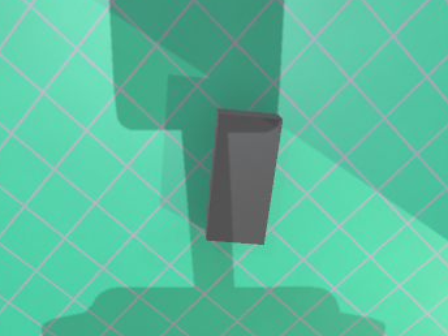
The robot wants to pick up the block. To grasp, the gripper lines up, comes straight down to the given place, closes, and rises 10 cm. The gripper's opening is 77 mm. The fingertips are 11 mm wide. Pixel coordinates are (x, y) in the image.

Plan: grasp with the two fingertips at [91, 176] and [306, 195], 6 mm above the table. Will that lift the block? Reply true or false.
true
